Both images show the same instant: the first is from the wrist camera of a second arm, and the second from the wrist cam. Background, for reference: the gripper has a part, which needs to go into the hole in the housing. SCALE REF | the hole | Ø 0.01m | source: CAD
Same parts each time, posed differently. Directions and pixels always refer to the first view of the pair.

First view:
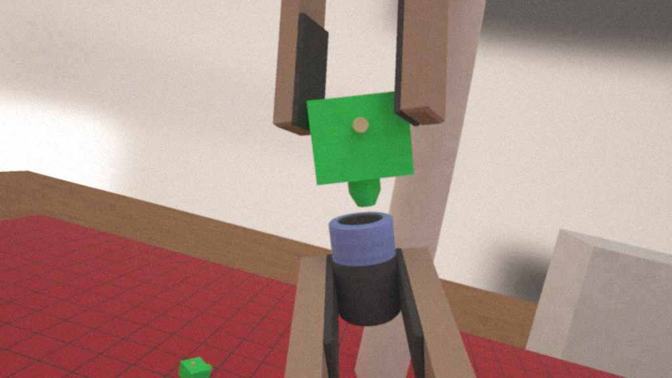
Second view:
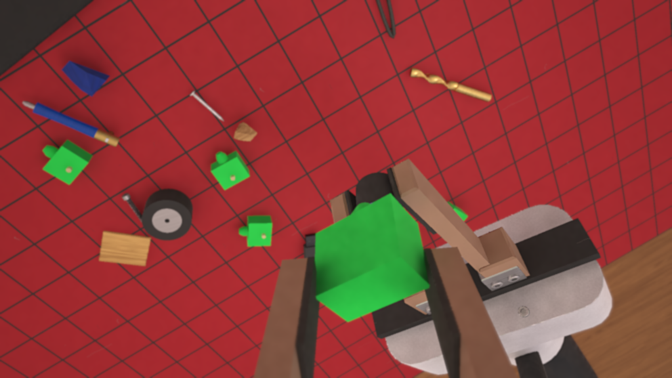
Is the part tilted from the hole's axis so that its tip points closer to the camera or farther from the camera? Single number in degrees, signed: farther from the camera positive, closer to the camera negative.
0.0

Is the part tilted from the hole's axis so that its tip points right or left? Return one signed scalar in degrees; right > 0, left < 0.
0.0

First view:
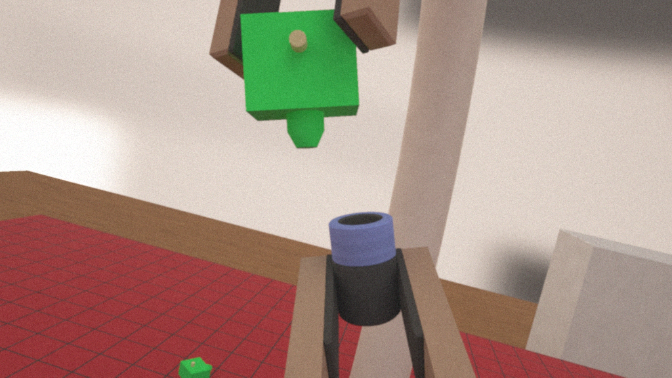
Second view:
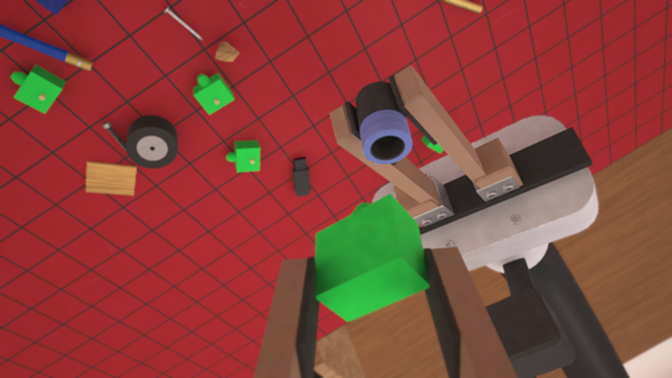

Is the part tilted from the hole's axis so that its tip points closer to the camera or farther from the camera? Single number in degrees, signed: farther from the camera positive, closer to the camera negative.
-9.4

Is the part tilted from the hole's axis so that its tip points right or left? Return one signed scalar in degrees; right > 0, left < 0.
-3.3

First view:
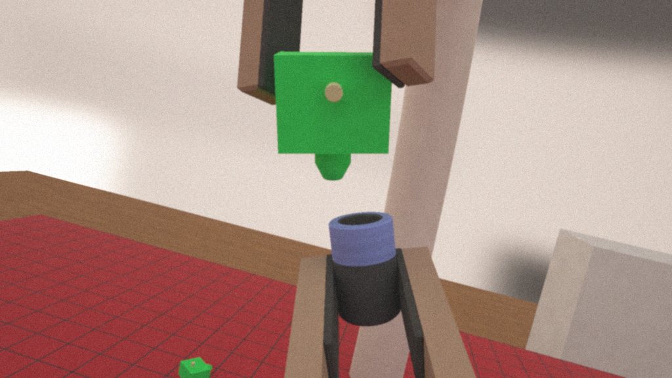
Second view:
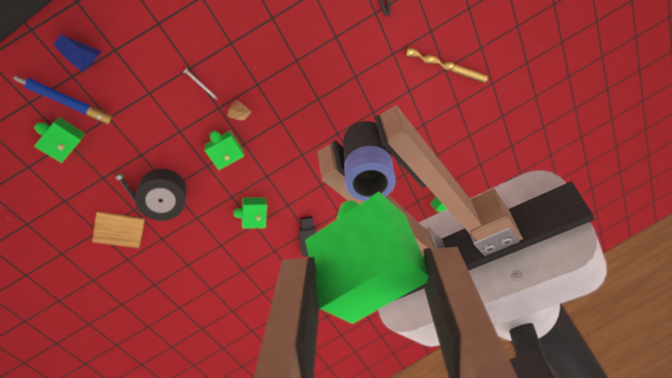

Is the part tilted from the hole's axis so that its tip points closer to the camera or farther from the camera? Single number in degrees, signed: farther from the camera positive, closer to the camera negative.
+10.8

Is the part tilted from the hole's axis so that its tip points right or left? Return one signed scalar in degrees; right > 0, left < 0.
-6.6
